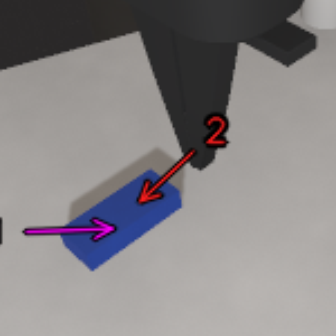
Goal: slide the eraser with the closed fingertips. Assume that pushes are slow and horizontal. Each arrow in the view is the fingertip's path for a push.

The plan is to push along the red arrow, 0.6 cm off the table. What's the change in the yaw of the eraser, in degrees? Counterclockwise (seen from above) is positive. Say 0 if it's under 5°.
0
